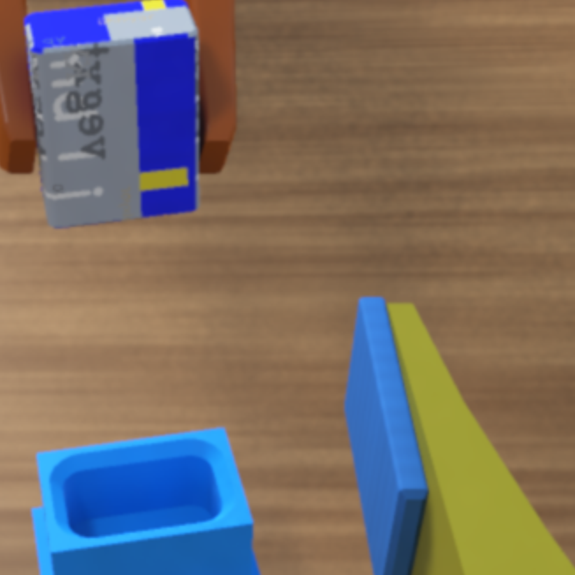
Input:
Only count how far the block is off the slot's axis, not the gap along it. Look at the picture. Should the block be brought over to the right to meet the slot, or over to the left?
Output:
right
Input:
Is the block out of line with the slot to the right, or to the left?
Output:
left
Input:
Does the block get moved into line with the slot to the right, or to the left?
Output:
right
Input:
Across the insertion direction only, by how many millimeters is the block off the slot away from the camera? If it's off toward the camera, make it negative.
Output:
-1 mm
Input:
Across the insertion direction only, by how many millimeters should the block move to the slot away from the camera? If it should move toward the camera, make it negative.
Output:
+1 mm
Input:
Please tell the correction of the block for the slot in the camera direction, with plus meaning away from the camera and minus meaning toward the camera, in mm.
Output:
+1 mm
